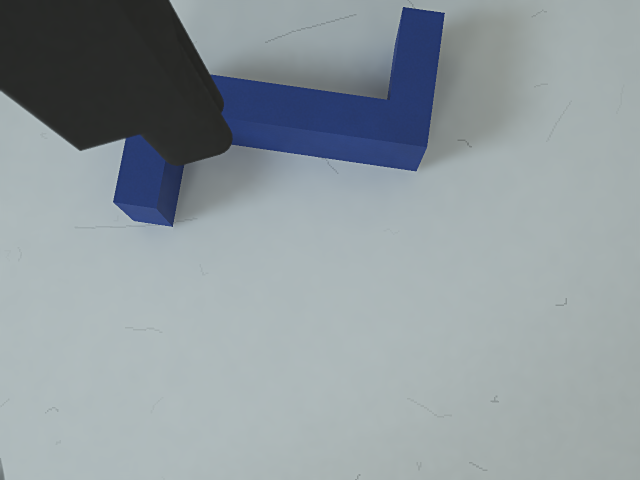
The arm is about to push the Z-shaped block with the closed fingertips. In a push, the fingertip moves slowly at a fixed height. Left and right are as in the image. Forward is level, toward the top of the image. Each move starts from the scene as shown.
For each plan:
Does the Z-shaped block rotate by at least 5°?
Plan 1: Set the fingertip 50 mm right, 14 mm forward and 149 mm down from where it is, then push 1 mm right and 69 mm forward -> Yes.
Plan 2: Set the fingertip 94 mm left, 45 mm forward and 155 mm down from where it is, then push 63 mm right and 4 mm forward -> No.
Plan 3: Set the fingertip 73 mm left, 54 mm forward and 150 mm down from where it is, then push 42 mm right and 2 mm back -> No.
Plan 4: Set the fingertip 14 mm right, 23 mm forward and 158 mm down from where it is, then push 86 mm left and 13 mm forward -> Yes.
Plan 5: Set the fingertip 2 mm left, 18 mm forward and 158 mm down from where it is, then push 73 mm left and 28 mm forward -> Yes.
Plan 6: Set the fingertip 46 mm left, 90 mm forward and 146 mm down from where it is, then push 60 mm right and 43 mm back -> Yes.
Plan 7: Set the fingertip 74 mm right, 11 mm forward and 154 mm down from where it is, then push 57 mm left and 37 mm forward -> Yes.
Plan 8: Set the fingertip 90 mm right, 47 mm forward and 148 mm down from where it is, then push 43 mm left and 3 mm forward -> No.
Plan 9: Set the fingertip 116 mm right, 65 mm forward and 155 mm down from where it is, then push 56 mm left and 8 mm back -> No.
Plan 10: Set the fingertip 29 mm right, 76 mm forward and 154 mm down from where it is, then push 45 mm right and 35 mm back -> Yes.
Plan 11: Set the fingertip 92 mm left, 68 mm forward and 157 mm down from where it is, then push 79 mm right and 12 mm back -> No.
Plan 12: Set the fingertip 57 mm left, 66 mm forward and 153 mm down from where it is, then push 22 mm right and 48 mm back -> Yes.
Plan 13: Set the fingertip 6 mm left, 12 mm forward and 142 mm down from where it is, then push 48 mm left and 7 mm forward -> Yes.
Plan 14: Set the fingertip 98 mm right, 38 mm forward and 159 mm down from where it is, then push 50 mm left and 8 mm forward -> No.
